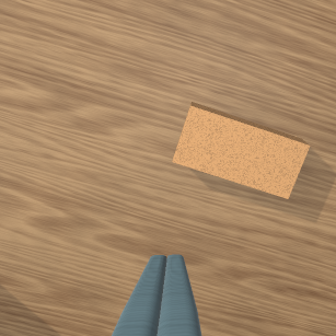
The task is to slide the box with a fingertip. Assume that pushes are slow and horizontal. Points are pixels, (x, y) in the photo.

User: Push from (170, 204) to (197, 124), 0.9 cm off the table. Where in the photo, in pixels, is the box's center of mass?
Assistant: (239, 149)

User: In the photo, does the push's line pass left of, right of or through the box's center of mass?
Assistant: Left of it

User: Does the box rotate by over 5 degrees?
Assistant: Yes
